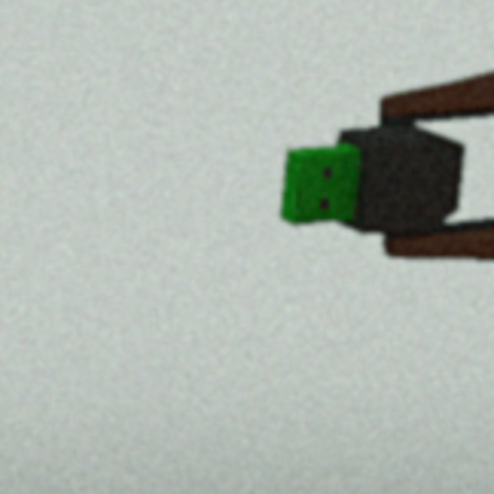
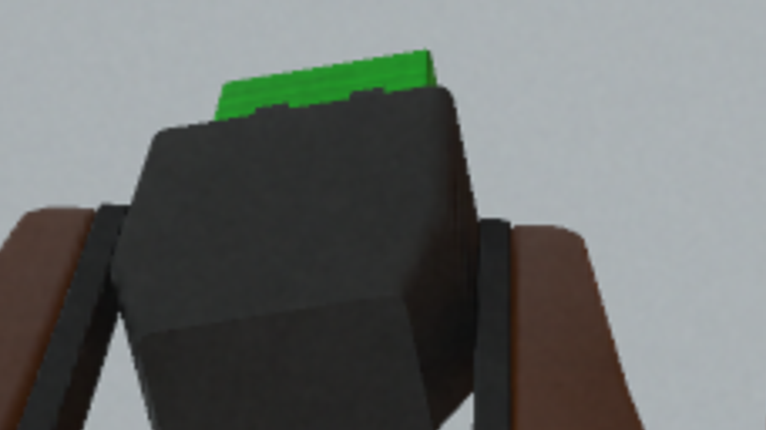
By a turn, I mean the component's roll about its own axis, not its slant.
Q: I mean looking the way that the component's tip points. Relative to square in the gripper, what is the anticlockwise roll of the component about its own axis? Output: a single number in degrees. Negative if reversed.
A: 13
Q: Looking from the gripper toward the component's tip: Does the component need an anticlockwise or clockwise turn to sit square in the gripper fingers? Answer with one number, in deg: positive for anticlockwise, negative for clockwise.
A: -13
